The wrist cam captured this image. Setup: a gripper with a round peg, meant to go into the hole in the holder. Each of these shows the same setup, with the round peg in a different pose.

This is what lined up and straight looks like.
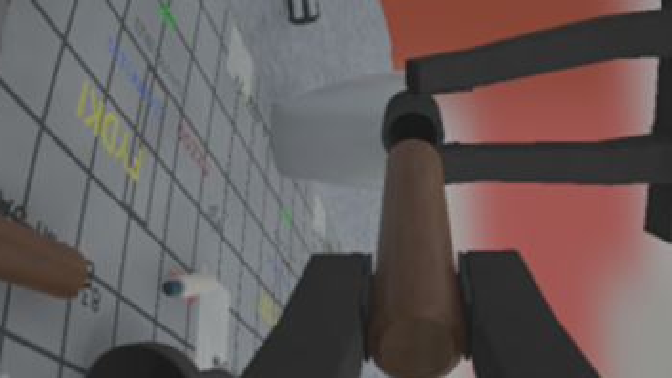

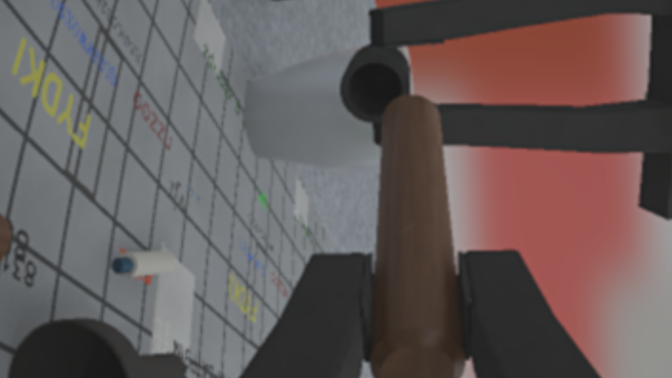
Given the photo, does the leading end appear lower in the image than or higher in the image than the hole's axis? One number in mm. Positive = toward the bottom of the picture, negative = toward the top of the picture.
4.9
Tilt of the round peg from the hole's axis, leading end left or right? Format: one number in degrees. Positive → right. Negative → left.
0
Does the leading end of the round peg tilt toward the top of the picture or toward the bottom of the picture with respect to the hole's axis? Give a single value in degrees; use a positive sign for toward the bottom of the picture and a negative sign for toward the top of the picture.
-10
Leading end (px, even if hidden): (411, 117)
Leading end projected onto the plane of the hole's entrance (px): (411, 107)

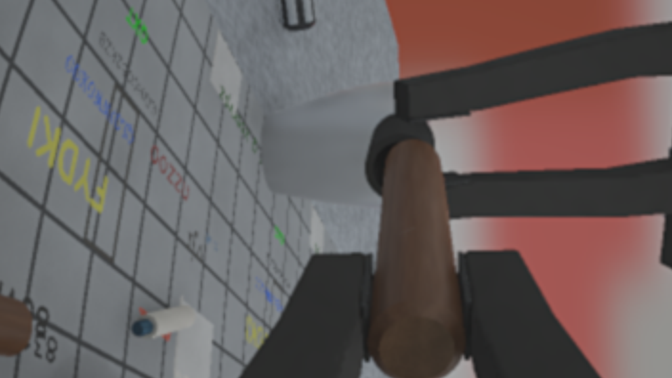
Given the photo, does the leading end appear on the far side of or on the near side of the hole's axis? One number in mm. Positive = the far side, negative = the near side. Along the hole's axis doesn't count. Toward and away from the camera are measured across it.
-1.8
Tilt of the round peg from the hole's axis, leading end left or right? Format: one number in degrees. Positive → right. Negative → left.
-1
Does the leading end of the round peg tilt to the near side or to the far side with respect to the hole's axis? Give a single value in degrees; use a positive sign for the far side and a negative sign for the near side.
0
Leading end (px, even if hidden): (413, 164)
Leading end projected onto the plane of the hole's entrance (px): (413, 162)

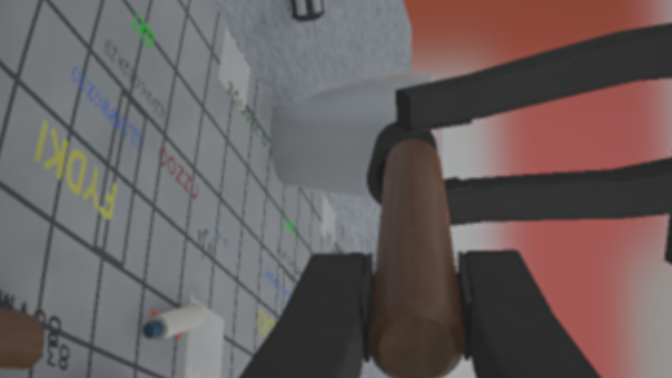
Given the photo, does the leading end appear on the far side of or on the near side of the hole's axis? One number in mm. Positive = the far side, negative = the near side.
-5.5
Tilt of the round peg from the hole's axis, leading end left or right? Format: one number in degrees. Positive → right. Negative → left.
-2
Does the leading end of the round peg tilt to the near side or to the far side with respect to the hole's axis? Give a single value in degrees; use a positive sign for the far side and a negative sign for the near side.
2
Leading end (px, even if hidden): (413, 164)
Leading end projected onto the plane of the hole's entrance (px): (413, 161)

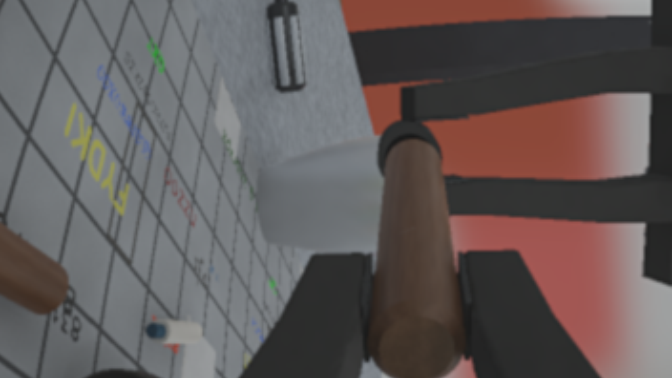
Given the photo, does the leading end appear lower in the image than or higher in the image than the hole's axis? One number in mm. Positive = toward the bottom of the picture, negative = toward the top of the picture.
-1.5
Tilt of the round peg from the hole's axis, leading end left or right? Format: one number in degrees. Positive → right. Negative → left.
2
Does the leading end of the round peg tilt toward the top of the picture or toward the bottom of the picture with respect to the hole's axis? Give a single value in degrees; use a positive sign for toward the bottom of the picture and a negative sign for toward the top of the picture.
-8
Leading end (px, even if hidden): (413, 164)
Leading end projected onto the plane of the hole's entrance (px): (410, 153)

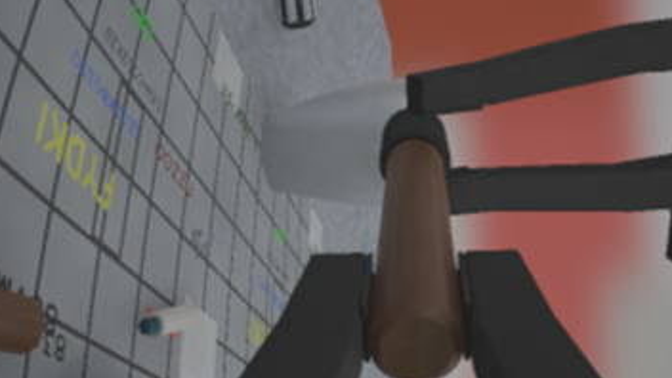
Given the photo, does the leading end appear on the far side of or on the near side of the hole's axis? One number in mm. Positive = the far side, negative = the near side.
0.0
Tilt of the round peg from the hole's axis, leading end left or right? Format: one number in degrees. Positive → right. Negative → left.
0
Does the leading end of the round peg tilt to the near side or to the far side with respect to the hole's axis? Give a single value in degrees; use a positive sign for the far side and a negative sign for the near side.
0
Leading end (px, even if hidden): (415, 164)
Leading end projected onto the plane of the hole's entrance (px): (414, 163)

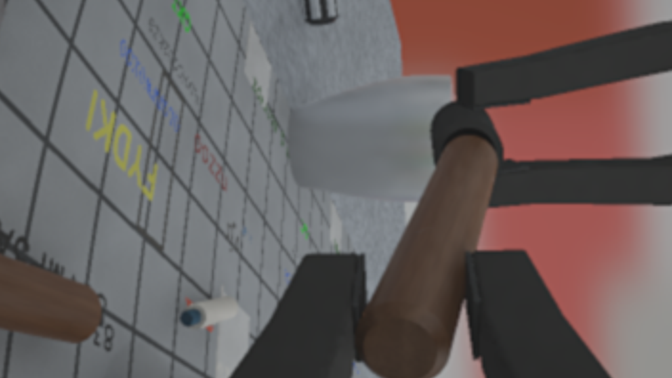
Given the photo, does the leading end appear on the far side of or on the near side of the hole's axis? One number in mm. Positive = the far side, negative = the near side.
0.0
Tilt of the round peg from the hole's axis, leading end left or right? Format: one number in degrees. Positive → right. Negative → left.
10
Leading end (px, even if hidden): (470, 160)
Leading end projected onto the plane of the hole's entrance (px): (468, 154)
